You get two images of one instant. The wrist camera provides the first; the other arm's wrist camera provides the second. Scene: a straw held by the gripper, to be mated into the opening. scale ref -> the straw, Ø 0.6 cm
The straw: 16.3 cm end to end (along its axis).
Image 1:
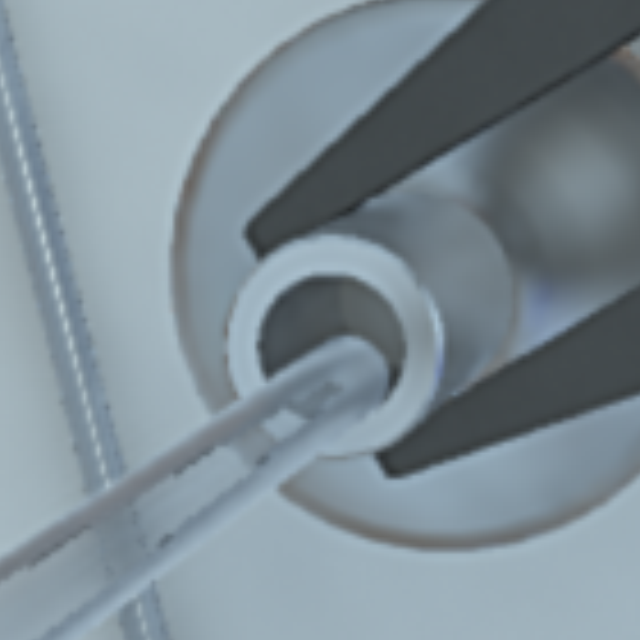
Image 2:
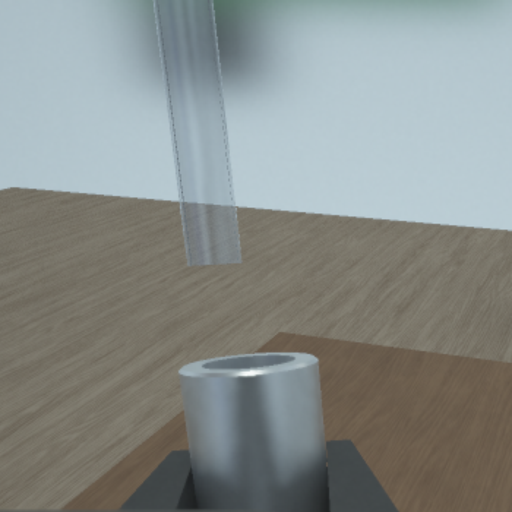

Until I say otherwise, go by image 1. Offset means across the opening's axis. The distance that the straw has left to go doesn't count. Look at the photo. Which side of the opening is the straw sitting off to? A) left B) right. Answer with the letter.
B

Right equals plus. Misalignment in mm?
3.6 mm

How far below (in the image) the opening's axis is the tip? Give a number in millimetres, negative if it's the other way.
0.3
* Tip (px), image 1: [347, 378]
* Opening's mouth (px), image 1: [331, 349]
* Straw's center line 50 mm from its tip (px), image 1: [175, 501]
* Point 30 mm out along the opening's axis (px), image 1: [237, 411]
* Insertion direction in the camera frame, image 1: [0.31, -0.22, 0.92]
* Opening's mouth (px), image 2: [249, 361]
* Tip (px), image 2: [215, 264]
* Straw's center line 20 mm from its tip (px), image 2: [191, 68]
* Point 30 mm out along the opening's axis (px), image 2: [218, 91]
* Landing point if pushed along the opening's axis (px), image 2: [227, 366]
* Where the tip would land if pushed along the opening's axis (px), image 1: [379, 355]
